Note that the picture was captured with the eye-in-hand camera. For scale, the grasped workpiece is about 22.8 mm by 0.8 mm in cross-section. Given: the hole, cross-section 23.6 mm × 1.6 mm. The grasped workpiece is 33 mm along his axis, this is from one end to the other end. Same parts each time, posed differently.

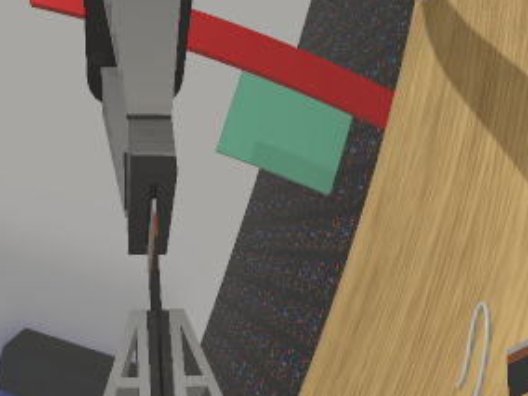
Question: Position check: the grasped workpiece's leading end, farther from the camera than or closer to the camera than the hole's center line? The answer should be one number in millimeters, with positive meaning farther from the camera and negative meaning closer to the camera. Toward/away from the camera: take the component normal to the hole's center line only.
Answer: 0.0

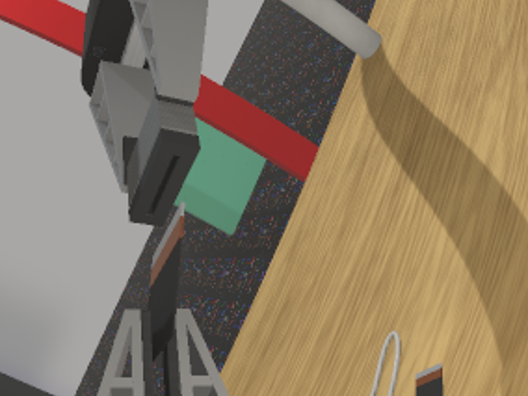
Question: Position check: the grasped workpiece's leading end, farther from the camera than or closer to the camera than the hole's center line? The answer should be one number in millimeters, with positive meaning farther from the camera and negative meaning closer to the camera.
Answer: -6.0

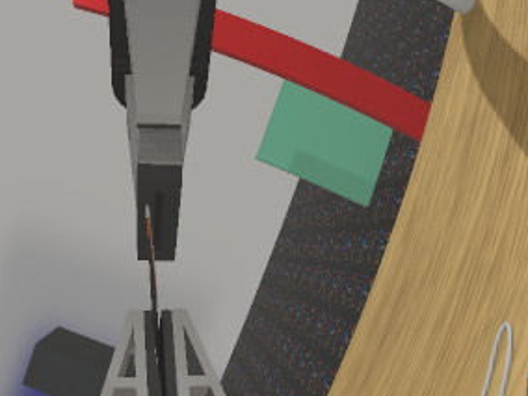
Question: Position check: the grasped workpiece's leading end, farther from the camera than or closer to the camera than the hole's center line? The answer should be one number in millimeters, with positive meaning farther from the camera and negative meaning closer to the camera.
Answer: +1.4

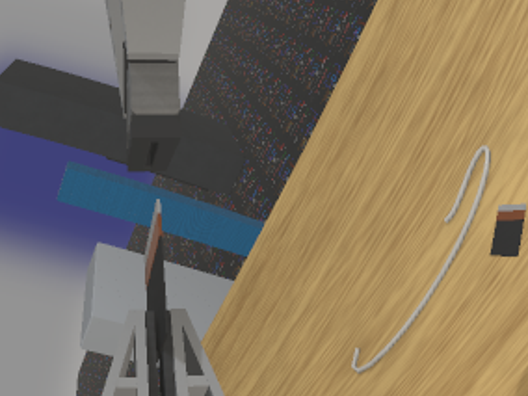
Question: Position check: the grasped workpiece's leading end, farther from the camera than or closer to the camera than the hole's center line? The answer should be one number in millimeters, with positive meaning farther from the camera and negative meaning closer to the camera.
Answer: +3.2

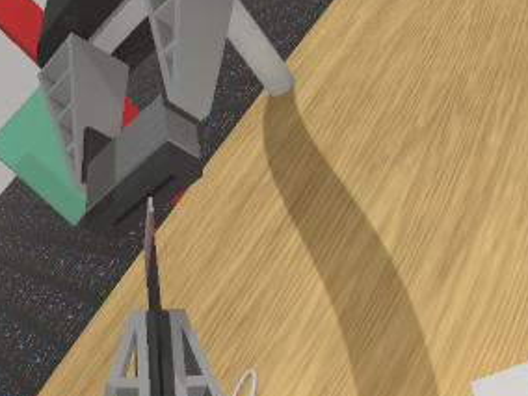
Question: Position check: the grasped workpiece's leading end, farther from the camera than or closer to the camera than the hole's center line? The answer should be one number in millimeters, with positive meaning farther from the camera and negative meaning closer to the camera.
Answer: +1.4
